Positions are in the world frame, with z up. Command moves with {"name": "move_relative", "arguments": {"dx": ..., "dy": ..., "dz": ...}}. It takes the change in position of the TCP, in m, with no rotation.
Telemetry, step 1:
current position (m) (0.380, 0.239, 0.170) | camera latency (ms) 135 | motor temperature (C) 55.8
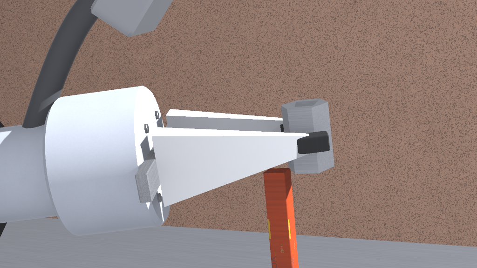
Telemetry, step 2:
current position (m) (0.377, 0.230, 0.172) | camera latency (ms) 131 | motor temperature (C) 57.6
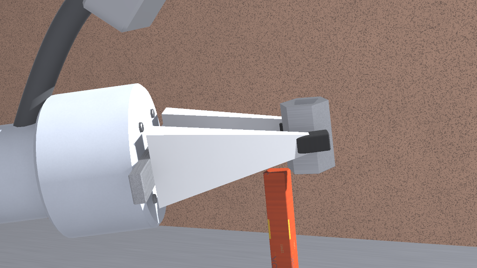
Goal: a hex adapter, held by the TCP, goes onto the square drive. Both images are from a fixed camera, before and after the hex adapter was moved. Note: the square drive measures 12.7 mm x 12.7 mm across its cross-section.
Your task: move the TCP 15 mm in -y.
{"name": "move_relative", "arguments": {"dx": 0.000, "dy": -0.015, "dz": 0.000}}
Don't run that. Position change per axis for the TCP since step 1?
(-0.003, -0.009, 0.002)
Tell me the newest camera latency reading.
131 ms
